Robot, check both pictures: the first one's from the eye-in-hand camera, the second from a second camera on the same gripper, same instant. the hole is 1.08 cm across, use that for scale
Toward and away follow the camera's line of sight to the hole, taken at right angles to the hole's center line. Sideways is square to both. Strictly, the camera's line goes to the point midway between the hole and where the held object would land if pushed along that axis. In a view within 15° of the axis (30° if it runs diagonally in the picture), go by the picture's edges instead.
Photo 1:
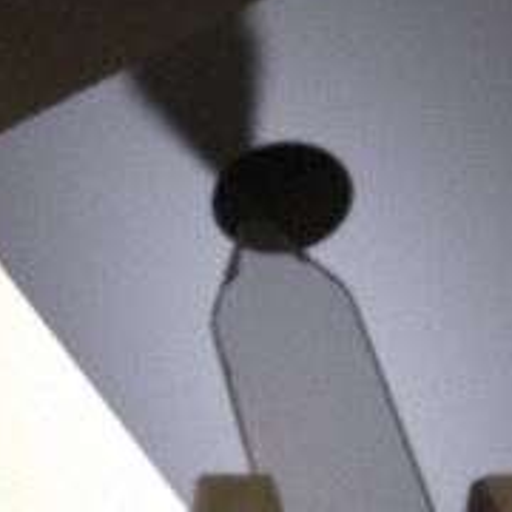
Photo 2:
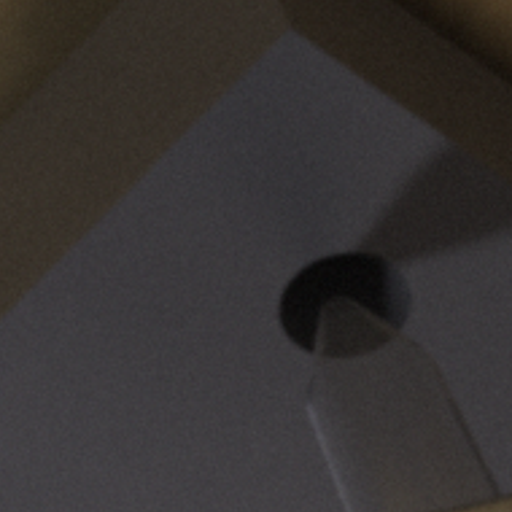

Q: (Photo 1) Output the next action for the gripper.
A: Swing the held vial's rear end 4 degrees away from the camera, pivoting on its tip. Shift the held vial 3 mm right. Then push it straight in.
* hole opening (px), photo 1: (282, 198)
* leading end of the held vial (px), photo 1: (255, 233)
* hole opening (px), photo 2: (345, 306)
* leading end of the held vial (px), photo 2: (337, 308)
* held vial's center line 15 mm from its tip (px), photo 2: (401, 452)
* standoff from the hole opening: 3 mm
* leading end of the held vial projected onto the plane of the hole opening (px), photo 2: (328, 283)
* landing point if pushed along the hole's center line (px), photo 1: (246, 206)
